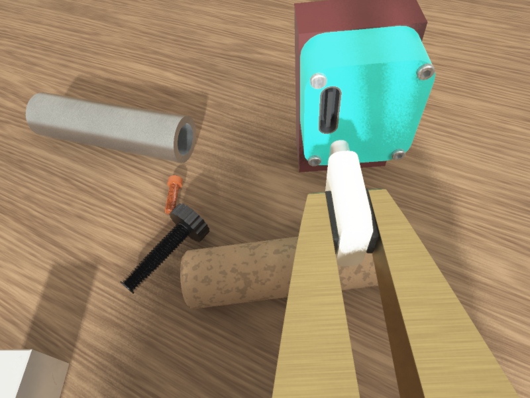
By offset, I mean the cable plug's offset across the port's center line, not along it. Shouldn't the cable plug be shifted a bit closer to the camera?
Yes
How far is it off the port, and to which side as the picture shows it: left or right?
0.7 mm to the left
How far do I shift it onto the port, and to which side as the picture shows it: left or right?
0.7 mm to the right
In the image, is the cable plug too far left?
Yes
